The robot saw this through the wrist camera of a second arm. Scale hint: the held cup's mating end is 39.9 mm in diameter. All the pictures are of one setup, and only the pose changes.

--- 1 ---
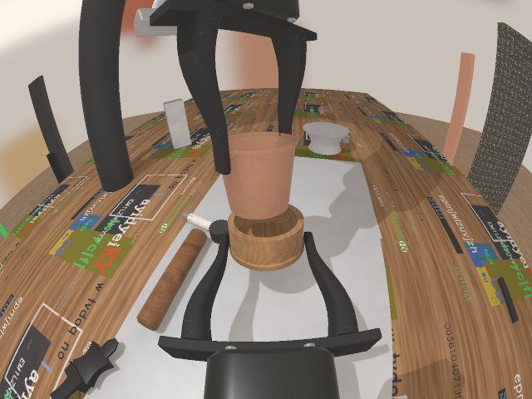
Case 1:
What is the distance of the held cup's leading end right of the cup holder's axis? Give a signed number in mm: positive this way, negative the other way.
-4
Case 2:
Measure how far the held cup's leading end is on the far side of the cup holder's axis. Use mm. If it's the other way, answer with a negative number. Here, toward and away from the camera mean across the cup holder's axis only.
+4
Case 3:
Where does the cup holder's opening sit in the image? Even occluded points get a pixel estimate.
x=265, y=218

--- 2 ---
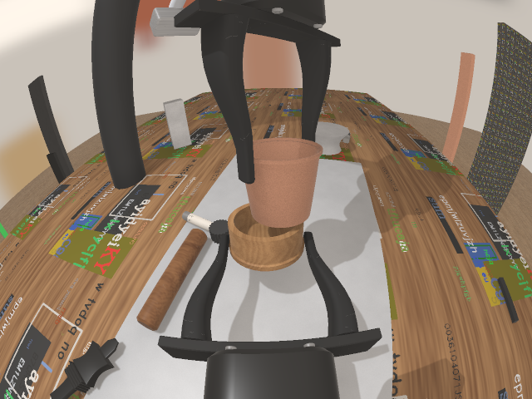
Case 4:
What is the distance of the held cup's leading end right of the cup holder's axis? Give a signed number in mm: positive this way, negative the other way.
+10
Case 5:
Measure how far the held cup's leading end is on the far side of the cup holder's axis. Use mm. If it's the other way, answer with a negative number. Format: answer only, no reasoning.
+2
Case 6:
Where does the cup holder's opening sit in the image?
x=265, y=218
